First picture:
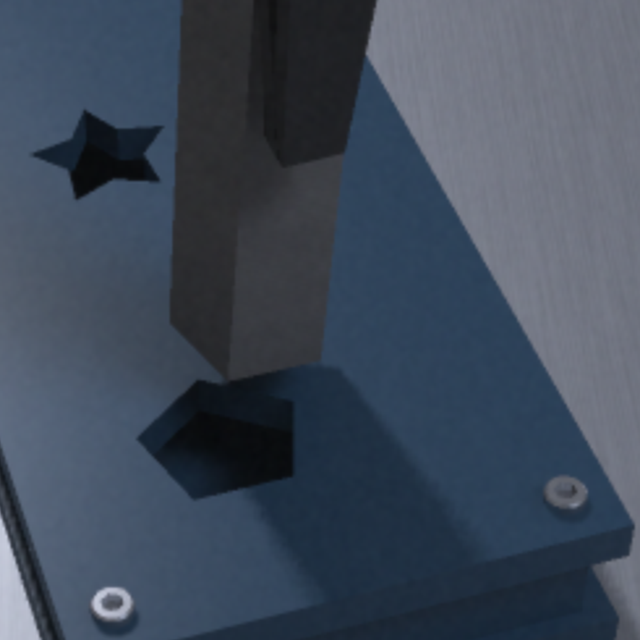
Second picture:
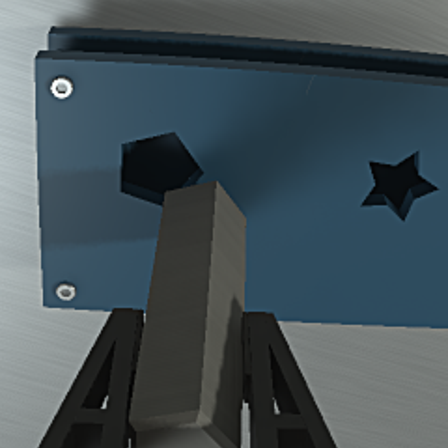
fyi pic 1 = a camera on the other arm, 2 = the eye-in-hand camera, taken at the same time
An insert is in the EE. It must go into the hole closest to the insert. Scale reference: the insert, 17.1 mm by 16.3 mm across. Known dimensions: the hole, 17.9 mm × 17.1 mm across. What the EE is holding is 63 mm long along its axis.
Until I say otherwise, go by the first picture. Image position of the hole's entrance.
(223, 438)
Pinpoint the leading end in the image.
(251, 332)
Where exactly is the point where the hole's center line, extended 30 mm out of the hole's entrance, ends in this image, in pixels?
(216, 226)
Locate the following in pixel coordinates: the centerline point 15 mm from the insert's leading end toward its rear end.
(258, 230)
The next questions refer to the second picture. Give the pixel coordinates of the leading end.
(201, 212)
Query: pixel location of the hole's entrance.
(158, 170)
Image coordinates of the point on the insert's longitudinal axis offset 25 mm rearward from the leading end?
(194, 290)
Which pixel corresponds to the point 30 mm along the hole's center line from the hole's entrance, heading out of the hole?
(149, 251)
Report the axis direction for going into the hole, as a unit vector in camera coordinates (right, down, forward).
[0.02, -0.53, 0.85]
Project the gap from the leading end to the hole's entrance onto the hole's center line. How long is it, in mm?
5 mm
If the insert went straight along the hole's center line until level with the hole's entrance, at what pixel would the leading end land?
(201, 199)
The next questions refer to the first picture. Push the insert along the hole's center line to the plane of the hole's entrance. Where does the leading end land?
(251, 367)
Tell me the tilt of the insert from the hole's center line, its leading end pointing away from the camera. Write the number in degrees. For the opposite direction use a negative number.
+1
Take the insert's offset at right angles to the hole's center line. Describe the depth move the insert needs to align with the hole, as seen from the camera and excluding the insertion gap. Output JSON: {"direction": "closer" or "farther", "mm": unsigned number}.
{"direction": "closer", "mm": 11}
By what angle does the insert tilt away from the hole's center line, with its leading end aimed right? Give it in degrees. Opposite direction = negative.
-4
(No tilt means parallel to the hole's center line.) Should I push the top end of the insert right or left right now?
Left
